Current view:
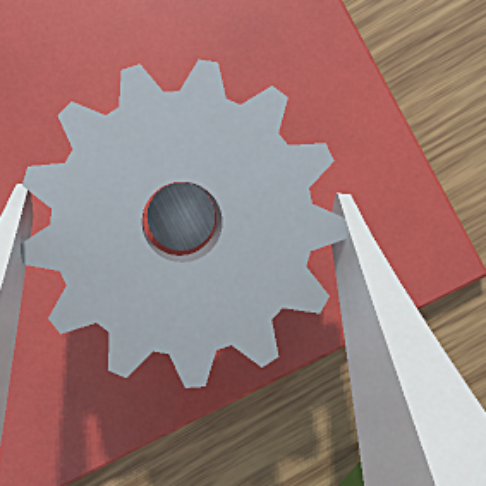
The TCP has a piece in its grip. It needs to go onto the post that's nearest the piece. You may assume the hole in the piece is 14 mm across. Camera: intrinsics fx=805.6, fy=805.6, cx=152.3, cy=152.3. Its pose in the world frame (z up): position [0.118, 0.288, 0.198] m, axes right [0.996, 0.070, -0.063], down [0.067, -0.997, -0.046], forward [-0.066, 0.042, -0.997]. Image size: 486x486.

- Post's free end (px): [180, 216]
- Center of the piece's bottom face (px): [179, 218]
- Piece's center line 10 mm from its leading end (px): [181, 221]
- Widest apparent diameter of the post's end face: 68 px
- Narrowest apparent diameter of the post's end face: 67 px
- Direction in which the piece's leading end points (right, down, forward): [0.00, 0.04, 1.00]
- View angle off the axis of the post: 2°
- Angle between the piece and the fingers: 43°
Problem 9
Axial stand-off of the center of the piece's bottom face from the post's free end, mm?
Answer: Can't tell exactly when looking along the axis: probably 2 to 19 mm. A side view would settle it.
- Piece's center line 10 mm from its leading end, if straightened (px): [177, 220]
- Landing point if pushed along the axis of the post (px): [180, 217]
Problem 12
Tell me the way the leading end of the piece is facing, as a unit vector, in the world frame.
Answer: [-0.06, 0.00, -1.00]
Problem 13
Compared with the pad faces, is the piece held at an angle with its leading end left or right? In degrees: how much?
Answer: 0°
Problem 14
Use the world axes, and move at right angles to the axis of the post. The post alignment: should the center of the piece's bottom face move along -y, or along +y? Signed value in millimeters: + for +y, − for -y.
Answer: 0.2
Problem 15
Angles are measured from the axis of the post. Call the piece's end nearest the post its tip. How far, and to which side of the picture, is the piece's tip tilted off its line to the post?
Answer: 4° to the left
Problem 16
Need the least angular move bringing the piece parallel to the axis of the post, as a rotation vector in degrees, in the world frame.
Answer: [0, -4, 0]
